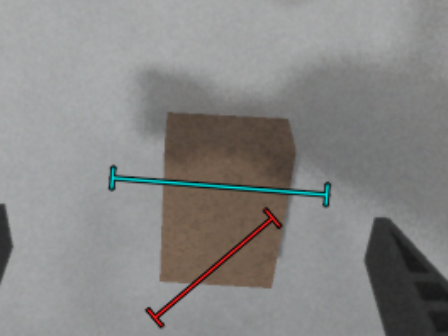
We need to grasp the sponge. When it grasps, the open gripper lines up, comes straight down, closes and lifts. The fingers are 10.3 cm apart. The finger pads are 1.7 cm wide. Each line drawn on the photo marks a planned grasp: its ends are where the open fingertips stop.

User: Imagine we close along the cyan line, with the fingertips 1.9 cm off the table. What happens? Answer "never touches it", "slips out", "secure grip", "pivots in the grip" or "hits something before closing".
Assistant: secure grip
